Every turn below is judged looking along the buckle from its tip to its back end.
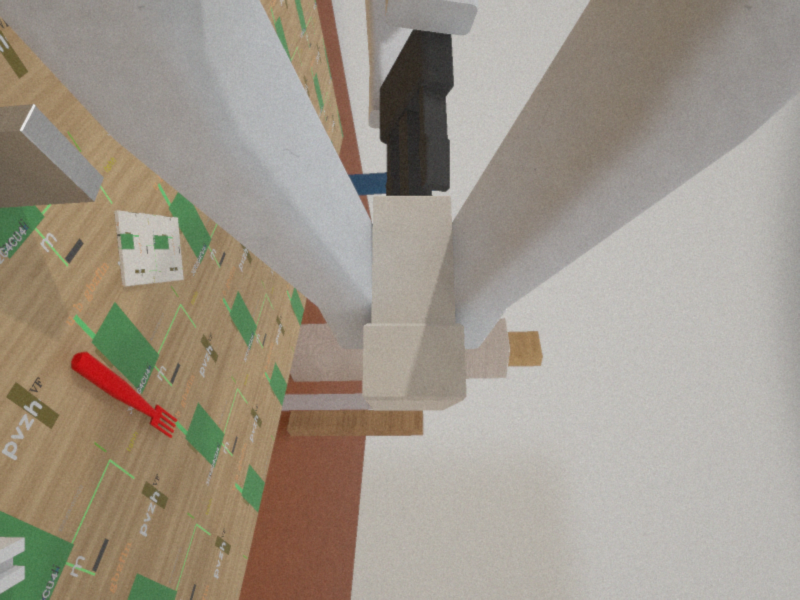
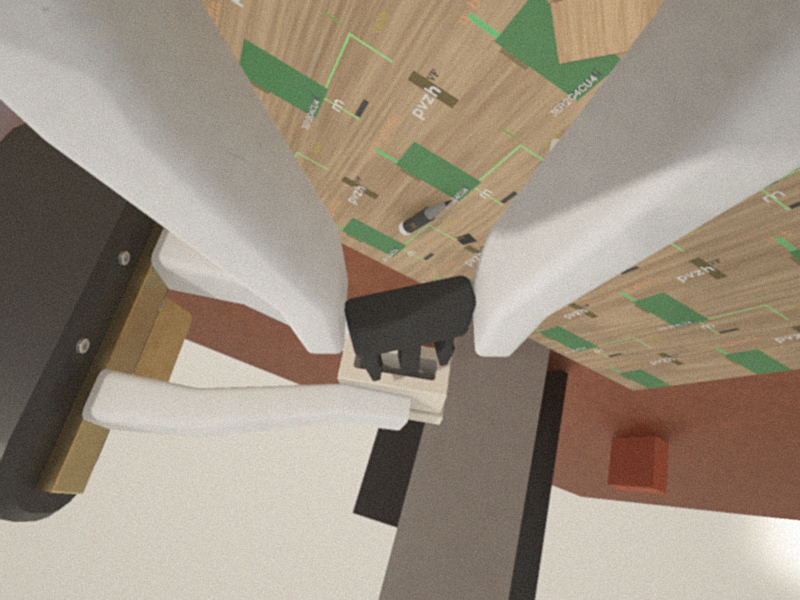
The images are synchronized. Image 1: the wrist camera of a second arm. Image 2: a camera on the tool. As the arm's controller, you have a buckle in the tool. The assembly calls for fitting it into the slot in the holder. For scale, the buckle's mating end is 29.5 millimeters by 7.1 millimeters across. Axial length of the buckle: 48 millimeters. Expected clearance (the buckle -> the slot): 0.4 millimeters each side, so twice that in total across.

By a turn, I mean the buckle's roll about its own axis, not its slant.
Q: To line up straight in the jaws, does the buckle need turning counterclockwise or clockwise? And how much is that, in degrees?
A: 13.8° counterclockwise
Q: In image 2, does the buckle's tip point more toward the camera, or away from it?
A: Away
